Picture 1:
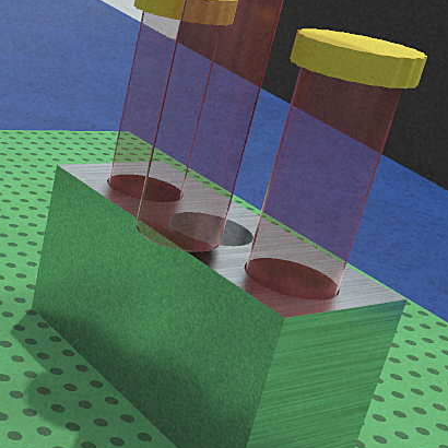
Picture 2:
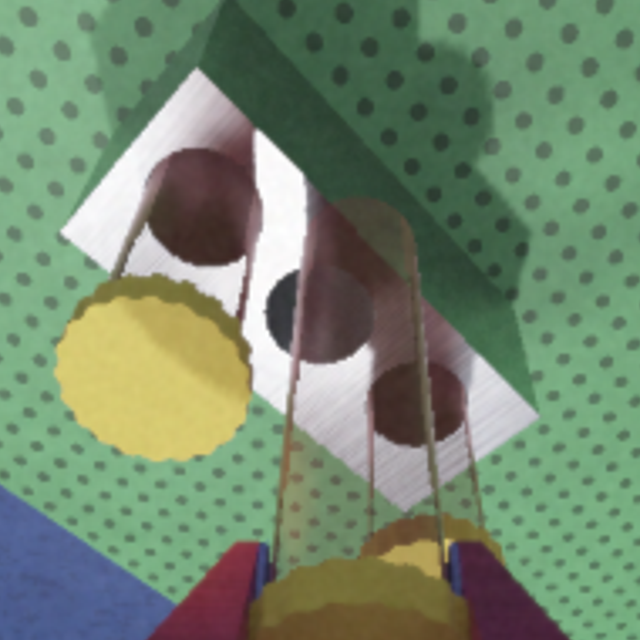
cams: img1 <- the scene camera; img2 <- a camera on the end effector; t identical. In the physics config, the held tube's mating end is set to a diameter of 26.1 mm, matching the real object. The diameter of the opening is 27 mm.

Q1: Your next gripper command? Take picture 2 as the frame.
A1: Shift the held tube 8.7 mm to the left and 17.4 mm further from the camera. Then slide it straight in.
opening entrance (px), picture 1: (211, 228)
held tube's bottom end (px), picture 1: (177, 235)
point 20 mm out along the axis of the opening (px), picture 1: (225, 169)
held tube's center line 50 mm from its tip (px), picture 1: (215, 74)
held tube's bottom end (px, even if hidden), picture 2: (358, 252)
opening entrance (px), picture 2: (319, 316)
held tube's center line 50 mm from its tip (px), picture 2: (358, 374)
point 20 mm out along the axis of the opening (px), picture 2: (316, 361)
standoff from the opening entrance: 1.2 mm
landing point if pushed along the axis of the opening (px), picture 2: (358, 249)
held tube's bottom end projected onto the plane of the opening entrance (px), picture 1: (176, 239)
